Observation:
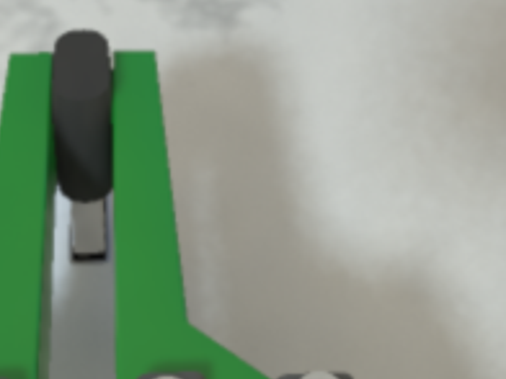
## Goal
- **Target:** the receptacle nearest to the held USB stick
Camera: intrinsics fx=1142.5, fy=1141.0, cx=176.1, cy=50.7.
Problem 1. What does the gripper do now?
It's lined up and straight, so slide it straight in.
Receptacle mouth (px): x=90, y=226
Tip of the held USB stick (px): x=89, y=220
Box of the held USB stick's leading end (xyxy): [73, 188, 105, 253]
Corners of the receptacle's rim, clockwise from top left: x=73, y=194, x=107, y=193, x=107, y=260, x=72, y=261
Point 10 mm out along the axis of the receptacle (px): x=87, y=181
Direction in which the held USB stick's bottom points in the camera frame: [-0.02, 0.74, 0.67]
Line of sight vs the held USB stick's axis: 39°
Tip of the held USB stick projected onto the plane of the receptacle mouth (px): x=89, y=227
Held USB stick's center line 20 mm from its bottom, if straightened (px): x=84, y=125
